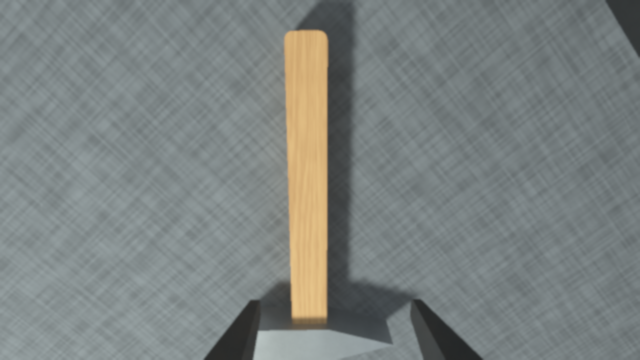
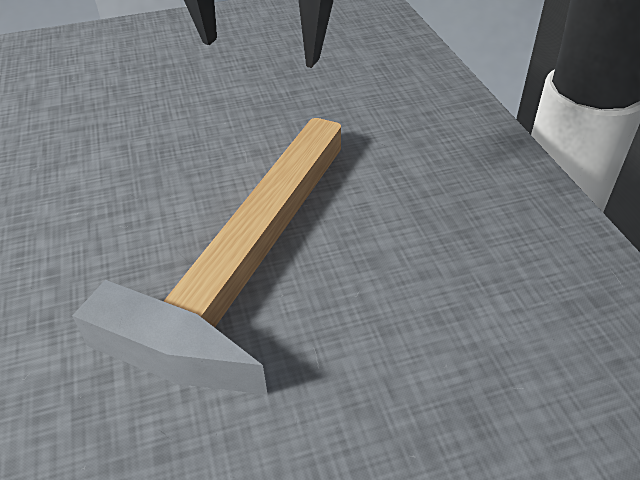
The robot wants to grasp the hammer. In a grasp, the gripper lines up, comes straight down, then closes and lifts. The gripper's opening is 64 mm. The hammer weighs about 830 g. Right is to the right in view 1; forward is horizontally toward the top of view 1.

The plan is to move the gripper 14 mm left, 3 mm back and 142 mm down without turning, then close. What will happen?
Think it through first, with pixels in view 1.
Open fingertips: (267, 199) and (348, 199)
Their height above the table: 7 mm
Way in: clear.
The fingers overlap it by 17 mm from their tips.
Width at the pads: 28 mm
Once gripped, the pads press on it head-on.
Weight: about 830 g
Center of mass: (305, 319), 105 mm horizontally from the middle of where it's gripped
That's more twist than the pads can resist.
Answer: It swings in the fingers, since they grip too far from its center of mass.
